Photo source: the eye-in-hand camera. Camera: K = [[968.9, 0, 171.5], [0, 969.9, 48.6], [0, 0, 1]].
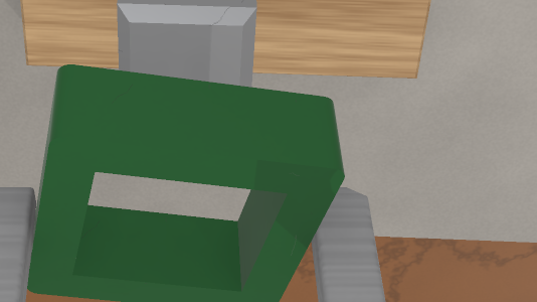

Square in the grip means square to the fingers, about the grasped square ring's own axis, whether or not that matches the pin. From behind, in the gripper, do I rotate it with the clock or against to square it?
against
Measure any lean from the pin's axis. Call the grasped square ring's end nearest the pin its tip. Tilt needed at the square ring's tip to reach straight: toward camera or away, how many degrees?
Away, 12°
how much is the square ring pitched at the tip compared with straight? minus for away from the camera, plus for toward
+12°
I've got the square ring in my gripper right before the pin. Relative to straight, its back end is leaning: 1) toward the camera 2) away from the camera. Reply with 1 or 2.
2
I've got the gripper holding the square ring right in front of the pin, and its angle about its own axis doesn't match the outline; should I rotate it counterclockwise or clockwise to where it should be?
Rotate it 11° counterclockwise.
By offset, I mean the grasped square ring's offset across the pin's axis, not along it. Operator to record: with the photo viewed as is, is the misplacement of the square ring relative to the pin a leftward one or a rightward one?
Leftward
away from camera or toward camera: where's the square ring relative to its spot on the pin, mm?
away from camera, 4.9 mm
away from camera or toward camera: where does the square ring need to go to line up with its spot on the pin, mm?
toward camera, 4.9 mm
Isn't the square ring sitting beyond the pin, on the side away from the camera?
Yes
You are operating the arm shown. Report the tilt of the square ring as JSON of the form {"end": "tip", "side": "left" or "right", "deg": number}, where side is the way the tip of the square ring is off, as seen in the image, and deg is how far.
{"end": "tip", "side": "left", "deg": 3}
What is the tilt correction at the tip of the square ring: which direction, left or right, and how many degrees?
Right, 3°
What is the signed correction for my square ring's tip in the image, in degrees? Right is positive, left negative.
3°
